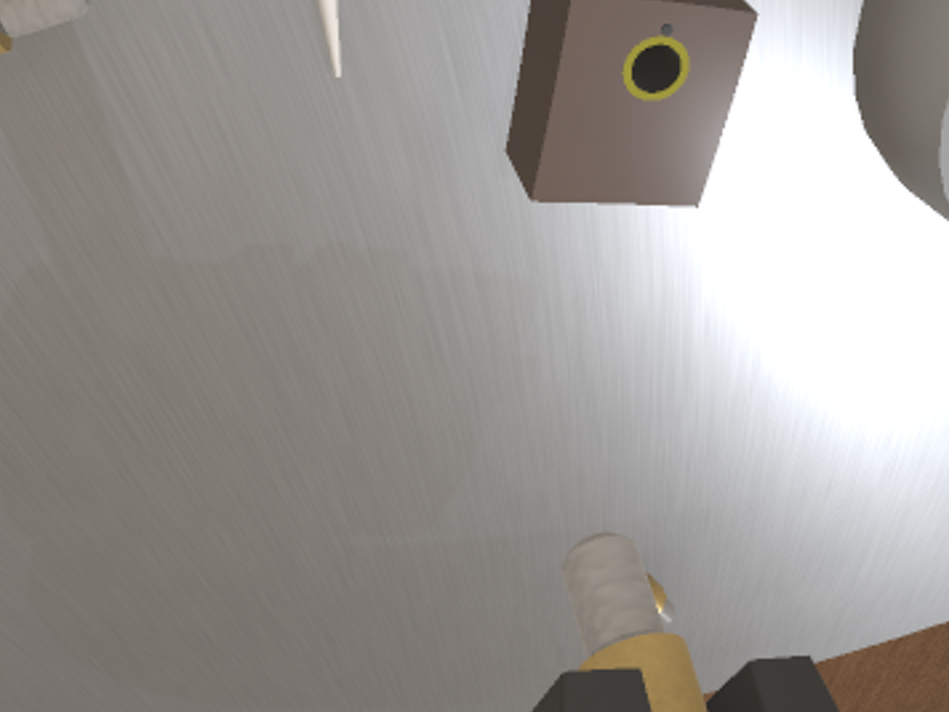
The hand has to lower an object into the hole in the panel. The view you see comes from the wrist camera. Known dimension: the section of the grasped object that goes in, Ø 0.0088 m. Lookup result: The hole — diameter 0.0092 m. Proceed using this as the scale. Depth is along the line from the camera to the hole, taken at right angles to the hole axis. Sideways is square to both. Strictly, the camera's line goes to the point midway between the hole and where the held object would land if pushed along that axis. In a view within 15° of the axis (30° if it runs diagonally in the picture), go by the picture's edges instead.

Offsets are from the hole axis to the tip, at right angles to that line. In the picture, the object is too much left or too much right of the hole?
Too much left
